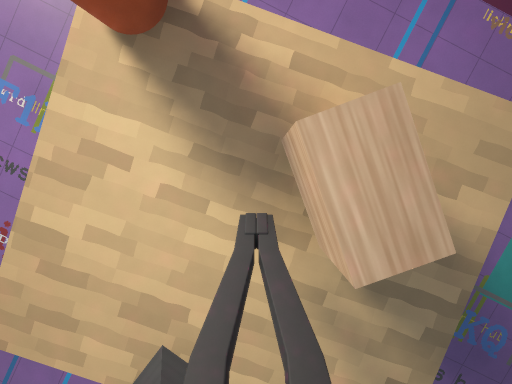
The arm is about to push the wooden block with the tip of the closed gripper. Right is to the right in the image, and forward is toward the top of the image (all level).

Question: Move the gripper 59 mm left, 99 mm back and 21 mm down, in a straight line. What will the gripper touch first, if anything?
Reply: Nothing

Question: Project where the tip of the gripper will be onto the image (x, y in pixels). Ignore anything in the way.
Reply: (179, 344)
